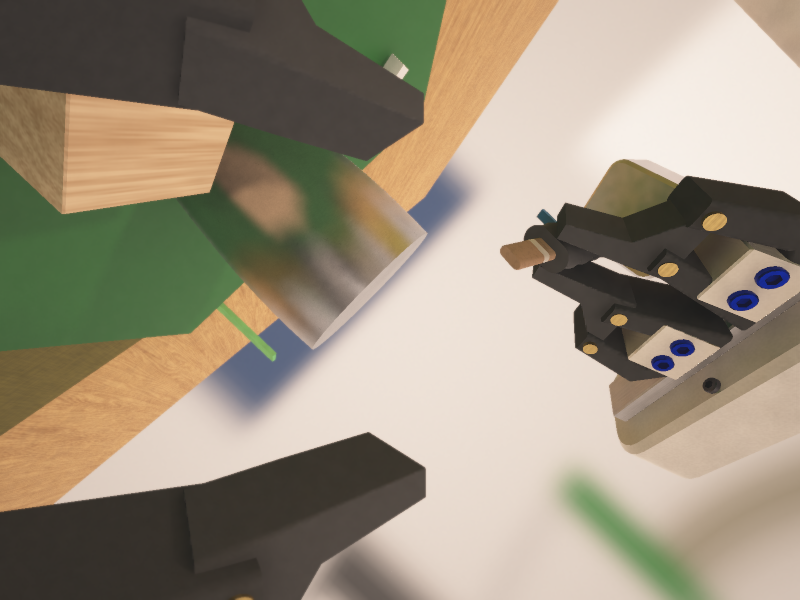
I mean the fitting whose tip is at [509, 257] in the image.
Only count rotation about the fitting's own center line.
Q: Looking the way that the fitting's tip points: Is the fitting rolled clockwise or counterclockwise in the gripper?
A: counterclockwise
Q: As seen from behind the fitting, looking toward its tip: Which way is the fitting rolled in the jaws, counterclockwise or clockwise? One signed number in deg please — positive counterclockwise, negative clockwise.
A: +9
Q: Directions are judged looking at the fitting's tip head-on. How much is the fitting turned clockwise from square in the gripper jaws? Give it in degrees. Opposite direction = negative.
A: +9
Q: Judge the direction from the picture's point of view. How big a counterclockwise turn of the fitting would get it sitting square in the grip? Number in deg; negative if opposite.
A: +9
